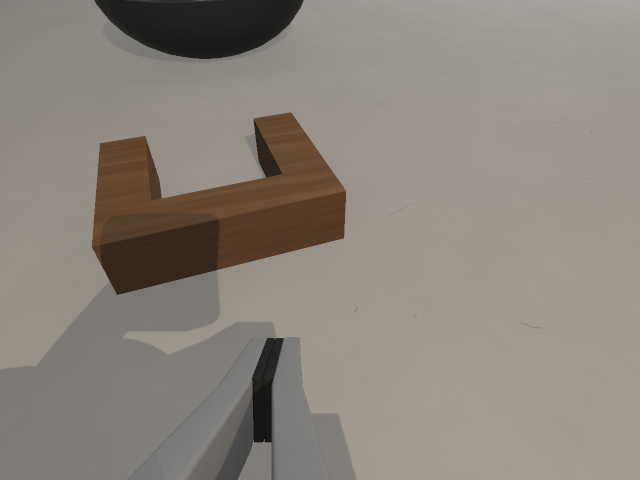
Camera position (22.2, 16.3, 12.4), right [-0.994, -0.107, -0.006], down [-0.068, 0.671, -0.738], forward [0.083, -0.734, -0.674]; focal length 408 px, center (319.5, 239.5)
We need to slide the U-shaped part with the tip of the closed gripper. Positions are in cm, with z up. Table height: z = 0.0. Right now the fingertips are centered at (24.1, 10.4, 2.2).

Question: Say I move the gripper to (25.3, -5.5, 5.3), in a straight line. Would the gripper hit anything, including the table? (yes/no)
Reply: no

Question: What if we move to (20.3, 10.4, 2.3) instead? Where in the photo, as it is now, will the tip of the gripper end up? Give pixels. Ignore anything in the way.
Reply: (416, 374)
